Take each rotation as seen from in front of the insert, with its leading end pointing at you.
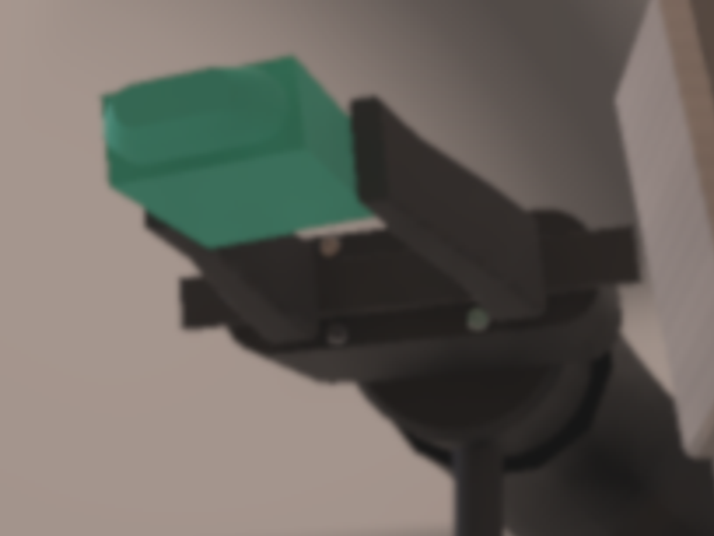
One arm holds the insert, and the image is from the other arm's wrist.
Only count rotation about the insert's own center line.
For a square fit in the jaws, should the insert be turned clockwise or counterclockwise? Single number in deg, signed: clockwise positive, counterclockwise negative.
+3

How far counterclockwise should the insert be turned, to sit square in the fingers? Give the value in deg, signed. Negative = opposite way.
-3
